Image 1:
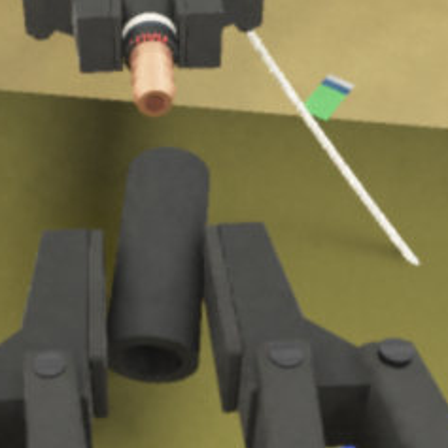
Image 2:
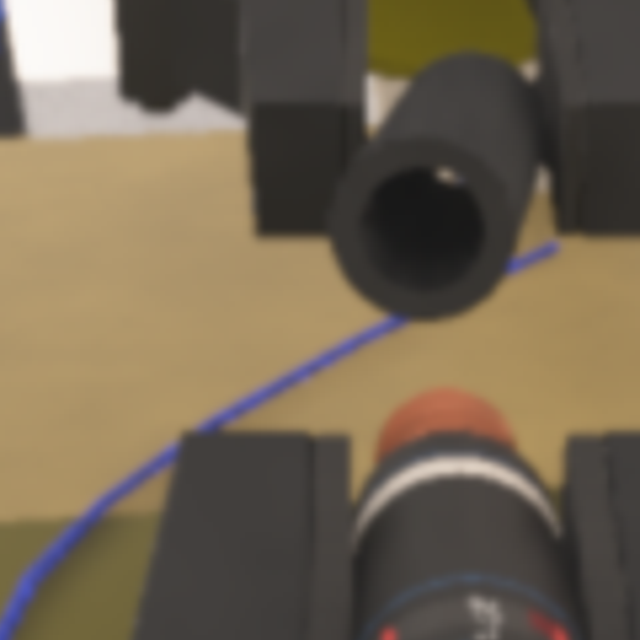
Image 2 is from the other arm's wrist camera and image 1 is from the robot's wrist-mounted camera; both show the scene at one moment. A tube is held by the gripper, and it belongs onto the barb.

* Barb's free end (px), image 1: (154, 103)
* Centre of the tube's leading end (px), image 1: (169, 174)
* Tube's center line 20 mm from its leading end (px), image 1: (160, 256)
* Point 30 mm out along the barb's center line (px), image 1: (163, 203)
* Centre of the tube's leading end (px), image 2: (422, 230)
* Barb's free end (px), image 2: (444, 440)
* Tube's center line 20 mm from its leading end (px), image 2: (448, 178)
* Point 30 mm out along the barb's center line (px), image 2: (432, 319)
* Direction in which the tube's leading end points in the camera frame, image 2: [-0.14, 0.36, -0.92]
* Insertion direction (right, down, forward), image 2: [0.00, 0.37, -0.93]
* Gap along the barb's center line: 29.5 mm
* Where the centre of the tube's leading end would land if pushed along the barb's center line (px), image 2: (432, 335)
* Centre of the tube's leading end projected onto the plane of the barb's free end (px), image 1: (159, 75)
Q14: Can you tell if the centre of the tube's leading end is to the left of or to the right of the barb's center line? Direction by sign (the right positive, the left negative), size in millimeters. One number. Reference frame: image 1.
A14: 1.6
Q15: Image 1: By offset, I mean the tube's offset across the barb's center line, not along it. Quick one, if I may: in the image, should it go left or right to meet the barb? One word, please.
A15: left
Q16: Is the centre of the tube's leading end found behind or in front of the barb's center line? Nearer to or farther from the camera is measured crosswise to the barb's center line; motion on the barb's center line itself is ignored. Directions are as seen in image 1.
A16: In front
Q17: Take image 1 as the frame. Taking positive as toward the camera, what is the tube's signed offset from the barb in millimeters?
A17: +7.7 mm
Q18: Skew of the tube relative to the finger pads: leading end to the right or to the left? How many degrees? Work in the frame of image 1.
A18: 8° right
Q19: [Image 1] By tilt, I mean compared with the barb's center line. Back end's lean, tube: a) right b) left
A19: b
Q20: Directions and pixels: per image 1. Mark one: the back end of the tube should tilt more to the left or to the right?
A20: right
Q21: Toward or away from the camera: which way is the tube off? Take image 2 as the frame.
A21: Toward the camera
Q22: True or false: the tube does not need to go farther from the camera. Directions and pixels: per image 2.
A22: False
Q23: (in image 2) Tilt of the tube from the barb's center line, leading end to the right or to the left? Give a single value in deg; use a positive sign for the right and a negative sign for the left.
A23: -8
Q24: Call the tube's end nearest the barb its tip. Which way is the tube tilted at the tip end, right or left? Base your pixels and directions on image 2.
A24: Left
